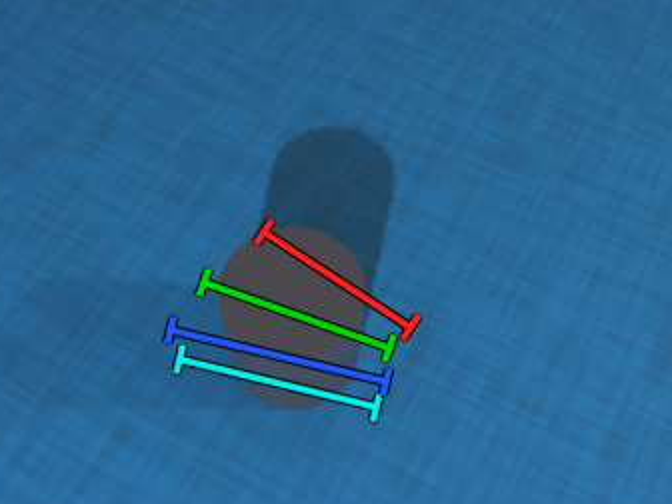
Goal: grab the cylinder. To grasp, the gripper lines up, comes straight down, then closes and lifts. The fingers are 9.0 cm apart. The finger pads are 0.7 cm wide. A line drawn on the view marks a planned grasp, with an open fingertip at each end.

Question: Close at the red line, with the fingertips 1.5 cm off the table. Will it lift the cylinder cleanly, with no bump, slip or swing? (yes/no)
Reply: no
